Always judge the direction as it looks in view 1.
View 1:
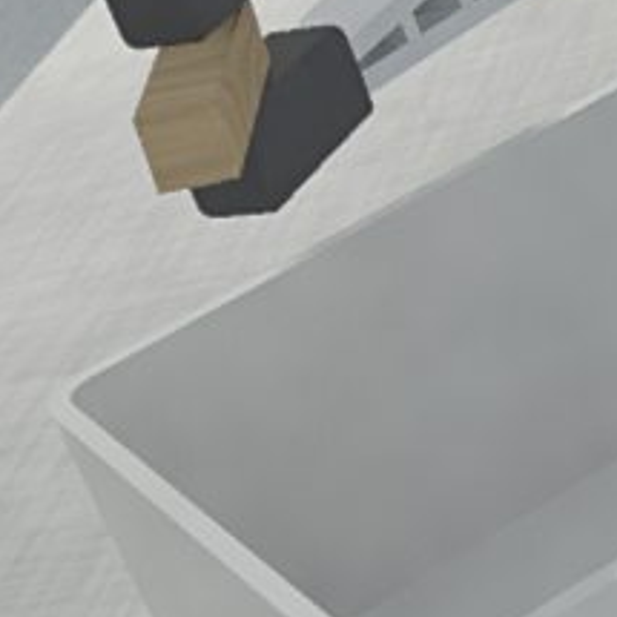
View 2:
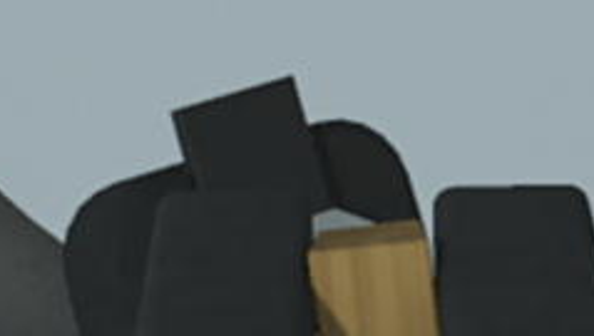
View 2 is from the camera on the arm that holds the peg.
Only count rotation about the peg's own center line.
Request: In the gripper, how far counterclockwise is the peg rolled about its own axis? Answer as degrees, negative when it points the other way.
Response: -5
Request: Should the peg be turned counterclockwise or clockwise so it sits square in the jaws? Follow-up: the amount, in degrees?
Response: Counterclockwise, 5°
